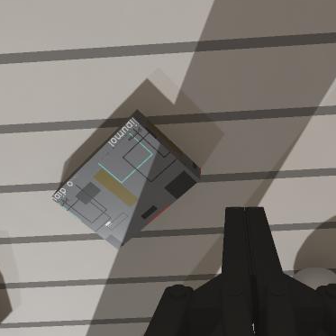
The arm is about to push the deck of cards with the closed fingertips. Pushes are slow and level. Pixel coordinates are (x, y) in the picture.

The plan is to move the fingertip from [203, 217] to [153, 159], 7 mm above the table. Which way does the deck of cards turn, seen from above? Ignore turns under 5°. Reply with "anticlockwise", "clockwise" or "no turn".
anticlockwise
